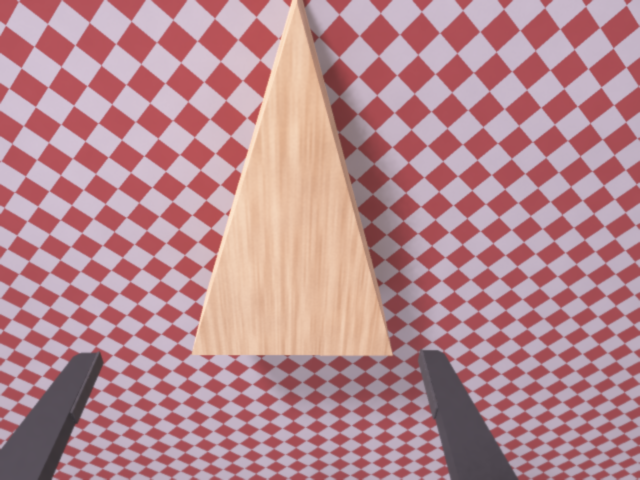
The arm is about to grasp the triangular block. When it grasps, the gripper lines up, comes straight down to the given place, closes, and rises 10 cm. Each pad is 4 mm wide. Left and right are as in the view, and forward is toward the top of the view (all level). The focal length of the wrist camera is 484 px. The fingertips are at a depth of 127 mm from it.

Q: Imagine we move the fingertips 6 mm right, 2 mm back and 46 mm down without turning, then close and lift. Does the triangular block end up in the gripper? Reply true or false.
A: true

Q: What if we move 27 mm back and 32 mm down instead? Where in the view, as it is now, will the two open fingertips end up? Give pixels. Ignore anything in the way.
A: (153, 338) and (391, 337)

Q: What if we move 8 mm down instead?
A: (111, 335) and (413, 334)

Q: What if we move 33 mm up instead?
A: (49, 479) and (450, 472)

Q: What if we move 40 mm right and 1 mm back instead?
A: (256, 355) and (565, 353)

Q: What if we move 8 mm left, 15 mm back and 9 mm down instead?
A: (99, 368) and (380, 366)

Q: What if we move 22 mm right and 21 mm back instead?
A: (197, 404) and (484, 401)

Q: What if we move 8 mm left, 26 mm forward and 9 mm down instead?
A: (55, 256) and (392, 256)
